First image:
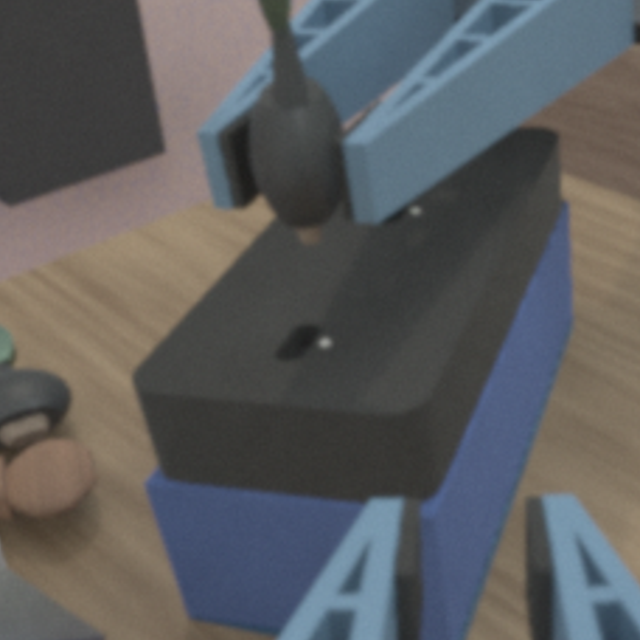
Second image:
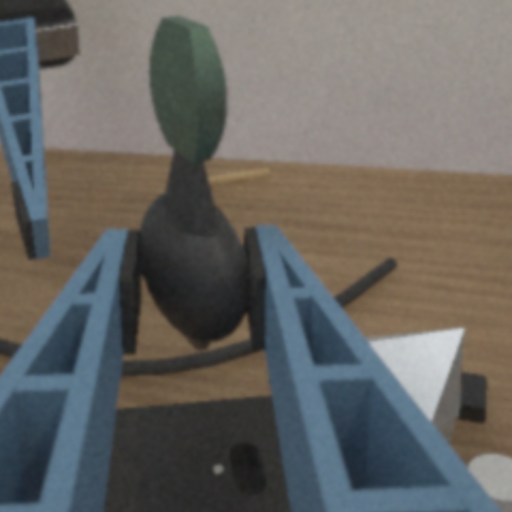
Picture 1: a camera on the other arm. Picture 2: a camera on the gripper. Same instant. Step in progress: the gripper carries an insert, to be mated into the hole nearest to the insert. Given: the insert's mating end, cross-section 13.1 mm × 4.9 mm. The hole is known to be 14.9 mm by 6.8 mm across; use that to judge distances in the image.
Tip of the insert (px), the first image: (311, 233)
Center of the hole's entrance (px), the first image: (298, 342)
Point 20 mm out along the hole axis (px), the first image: (281, 260)
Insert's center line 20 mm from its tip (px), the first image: (297, 135)
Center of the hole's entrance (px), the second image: (247, 467)
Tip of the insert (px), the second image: (194, 336)
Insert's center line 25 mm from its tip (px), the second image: (190, 227)
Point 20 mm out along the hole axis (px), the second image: (248, 387)
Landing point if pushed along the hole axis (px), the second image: (196, 454)
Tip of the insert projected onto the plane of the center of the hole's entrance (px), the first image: (334, 358)
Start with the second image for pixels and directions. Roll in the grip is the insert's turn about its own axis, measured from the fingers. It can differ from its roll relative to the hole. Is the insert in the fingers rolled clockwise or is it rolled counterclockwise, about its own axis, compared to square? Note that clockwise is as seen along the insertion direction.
Counterclockwise
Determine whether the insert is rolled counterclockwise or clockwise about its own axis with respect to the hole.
Counterclockwise
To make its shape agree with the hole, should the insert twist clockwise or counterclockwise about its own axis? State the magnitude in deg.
22.2 degrees clockwise
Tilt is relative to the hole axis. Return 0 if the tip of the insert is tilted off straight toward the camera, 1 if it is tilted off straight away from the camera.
1
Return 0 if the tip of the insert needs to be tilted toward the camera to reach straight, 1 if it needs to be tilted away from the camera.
0
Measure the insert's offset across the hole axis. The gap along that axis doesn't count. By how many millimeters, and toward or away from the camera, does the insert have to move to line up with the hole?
4 mm toward the camera.
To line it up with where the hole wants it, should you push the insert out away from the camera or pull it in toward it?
Pull in
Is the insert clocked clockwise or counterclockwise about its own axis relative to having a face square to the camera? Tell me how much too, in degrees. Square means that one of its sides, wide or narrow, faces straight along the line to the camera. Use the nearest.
26.3 degrees counterclockwise
